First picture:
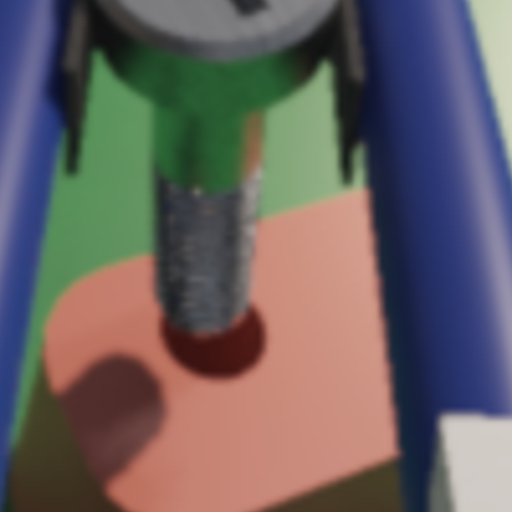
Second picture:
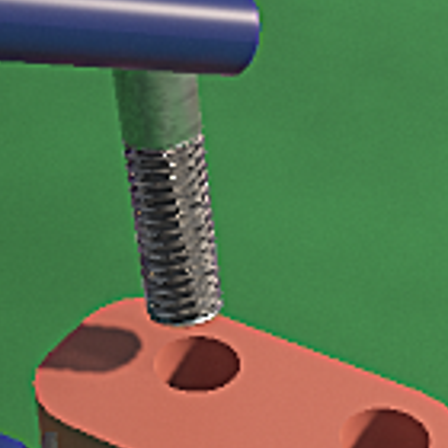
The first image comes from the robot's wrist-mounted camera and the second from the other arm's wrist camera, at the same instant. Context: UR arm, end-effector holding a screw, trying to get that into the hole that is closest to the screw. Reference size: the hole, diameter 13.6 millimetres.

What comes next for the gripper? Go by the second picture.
Swing the screw's top 6 deg right and 9 deg toward the camera, pivoting on its tip. Shift the screw 1.7 mm right and 2.7 mm toward the camera. Then slide it straight in.
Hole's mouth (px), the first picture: (213, 330)
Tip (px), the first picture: (201, 292)
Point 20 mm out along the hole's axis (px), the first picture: (250, 242)
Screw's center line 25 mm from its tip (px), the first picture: (207, 169)
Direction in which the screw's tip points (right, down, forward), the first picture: [-0.02, 0.66, 0.75]
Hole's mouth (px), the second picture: (197, 363)
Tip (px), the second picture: (185, 310)
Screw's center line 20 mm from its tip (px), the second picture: (169, 190)
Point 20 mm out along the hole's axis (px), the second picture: (195, 259)
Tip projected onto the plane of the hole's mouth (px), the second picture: (185, 352)
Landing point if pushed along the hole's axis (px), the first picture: (187, 328)
